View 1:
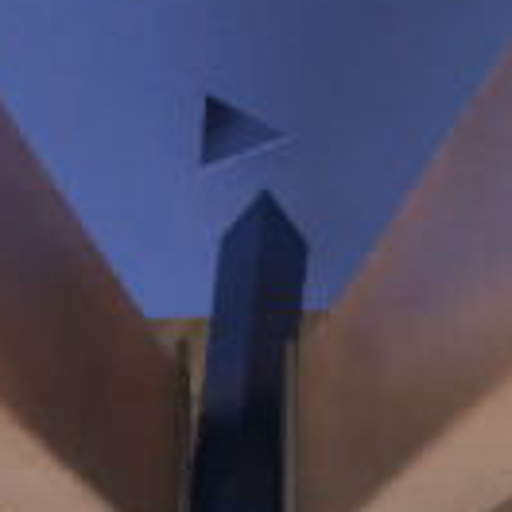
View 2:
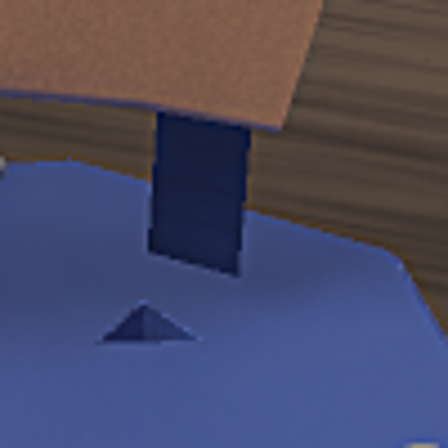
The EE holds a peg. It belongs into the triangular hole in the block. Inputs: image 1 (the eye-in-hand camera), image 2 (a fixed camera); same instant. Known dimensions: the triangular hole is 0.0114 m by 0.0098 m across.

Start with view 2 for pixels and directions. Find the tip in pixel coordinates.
[203, 251]

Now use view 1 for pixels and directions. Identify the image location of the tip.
[264, 223]

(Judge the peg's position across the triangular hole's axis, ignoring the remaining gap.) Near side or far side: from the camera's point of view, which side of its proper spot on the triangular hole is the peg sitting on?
Far side

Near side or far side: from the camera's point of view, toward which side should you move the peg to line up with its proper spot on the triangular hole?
Near side

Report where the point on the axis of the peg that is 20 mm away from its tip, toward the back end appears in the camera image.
[249, 363]

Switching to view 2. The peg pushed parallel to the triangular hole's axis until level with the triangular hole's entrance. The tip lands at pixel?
[202, 308]

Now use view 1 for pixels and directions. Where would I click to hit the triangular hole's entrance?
[231, 135]

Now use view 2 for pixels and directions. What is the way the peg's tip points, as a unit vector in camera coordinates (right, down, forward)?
[-0.12, 0.79, 0.59]

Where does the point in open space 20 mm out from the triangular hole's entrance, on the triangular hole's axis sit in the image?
[146, 162]

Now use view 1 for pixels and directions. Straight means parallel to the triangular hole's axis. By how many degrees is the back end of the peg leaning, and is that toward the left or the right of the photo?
7°, toward the left.

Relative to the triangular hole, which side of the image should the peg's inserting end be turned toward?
Left

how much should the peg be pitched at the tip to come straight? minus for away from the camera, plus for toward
-3°

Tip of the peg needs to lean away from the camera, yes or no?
Yes

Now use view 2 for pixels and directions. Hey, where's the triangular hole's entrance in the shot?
[147, 327]

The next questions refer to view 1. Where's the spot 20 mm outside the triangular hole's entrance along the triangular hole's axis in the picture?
[235, 269]

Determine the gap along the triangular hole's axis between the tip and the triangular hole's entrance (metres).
0.0071

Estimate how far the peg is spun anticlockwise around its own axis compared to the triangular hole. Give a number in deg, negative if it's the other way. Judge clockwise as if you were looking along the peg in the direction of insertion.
-26

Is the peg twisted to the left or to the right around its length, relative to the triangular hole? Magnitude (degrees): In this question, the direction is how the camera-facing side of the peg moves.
26 degrees right

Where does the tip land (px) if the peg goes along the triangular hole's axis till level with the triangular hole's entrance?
[263, 178]

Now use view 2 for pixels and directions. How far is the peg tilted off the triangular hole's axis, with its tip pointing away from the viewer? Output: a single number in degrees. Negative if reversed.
6

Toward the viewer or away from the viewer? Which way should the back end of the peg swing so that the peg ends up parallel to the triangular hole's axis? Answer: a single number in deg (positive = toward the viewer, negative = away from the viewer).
-6
